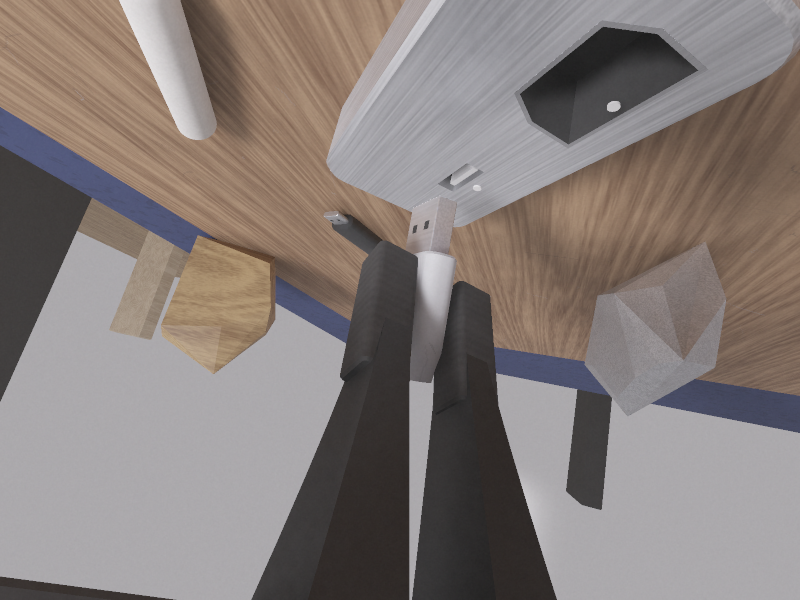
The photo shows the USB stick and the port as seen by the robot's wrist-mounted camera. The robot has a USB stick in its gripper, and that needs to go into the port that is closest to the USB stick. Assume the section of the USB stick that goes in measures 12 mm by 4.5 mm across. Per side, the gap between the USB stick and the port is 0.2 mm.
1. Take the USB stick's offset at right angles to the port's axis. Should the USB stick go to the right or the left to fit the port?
It should go to the right.
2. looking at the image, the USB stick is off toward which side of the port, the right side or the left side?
the left side
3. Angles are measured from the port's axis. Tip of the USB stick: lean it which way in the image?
Right
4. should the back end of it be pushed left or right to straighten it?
left
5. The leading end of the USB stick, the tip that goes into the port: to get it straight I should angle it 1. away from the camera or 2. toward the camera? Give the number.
1
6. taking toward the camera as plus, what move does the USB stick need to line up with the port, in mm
-7 mm
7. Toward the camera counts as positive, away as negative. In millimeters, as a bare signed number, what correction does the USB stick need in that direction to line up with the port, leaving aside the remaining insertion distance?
-7
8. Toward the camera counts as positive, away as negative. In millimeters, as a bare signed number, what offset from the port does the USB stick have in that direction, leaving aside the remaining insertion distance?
7
